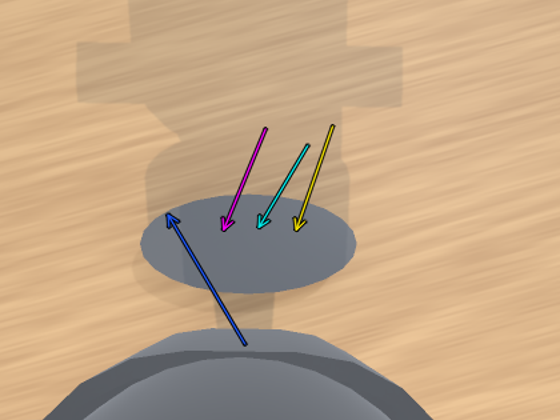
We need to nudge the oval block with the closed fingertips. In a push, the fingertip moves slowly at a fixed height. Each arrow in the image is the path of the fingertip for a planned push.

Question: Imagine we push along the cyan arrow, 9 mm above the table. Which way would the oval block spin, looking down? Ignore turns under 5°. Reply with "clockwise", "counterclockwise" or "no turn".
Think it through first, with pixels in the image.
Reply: The push goes from (307, 145) to (258, 227).
In the image, it goes mostly down.
The center of mass is at (248, 246).
The push's line passes through the center of mass.
Pushing down, through the center of mass, slides it with almost no turn.
Answer: no turn
